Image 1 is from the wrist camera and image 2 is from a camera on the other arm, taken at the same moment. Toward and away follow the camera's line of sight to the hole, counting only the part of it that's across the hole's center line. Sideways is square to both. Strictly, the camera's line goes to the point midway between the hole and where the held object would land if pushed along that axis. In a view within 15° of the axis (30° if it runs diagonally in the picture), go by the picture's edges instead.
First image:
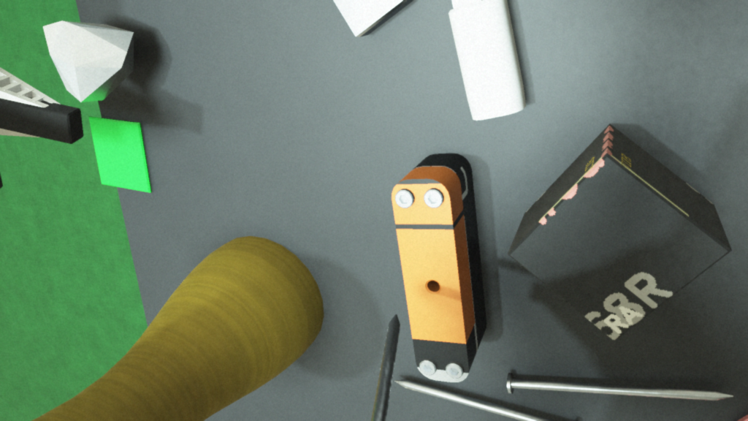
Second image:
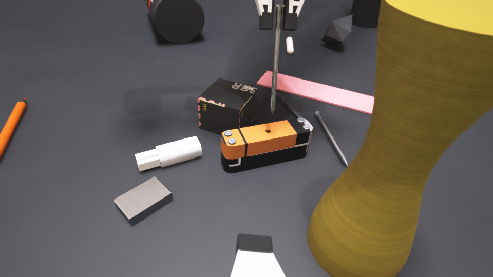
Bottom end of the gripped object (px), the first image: (396, 314)
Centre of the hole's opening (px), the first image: (433, 287)
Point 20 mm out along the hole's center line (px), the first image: (411, 321)
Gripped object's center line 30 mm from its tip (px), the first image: (383, 390)
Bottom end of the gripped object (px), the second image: (272, 114)
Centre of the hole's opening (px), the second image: (267, 130)
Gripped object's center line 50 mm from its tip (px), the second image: (277, 36)
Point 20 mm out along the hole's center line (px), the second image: (270, 107)
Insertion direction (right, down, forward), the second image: [-0.05, 0.77, 0.64]
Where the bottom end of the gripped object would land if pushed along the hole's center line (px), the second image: (269, 135)
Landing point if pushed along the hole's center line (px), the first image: (416, 283)
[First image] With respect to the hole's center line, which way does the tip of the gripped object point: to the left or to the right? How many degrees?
Left, 14°
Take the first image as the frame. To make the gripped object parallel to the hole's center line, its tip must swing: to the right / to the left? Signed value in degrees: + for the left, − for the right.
-14
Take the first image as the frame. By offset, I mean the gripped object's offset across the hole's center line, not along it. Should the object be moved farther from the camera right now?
No
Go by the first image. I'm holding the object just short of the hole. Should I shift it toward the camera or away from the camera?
I should shift it toward the camera.
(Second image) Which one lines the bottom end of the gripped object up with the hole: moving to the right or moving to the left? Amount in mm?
Left, 2 mm
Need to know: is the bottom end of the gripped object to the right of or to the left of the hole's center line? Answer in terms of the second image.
Right
